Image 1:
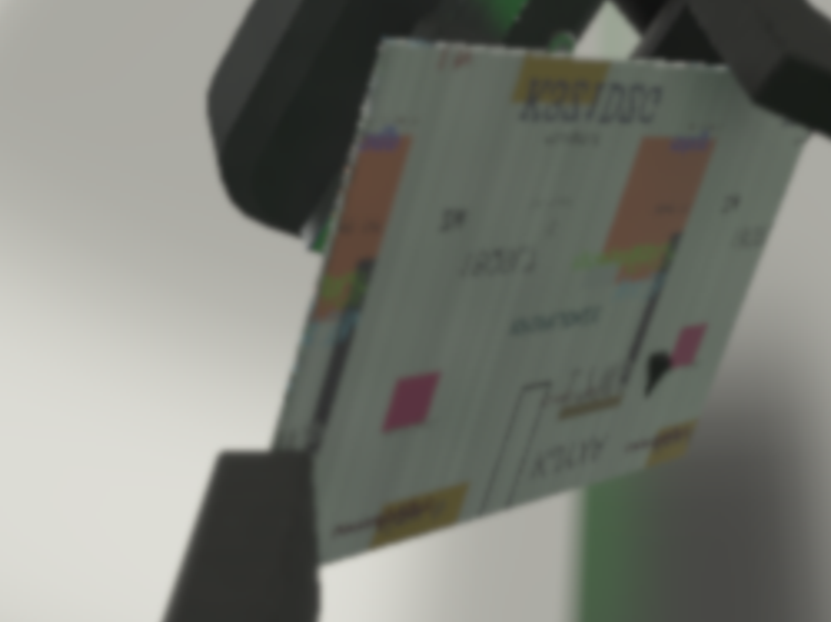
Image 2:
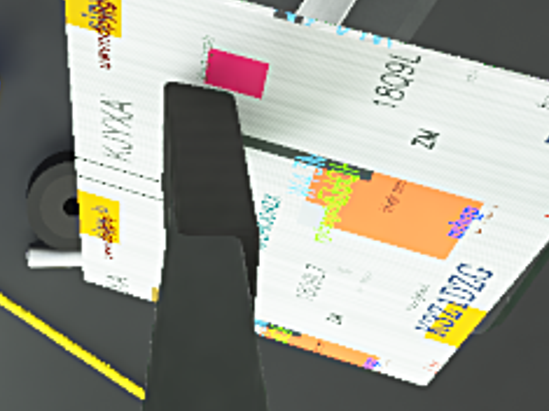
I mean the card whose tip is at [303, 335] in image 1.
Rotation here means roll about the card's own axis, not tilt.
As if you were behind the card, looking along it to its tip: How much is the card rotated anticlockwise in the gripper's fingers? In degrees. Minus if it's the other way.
-18
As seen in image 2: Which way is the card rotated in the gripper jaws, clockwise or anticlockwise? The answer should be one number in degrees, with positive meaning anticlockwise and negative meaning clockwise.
-18
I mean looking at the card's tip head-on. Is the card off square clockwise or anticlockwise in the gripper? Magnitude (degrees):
18 deg anticlockwise
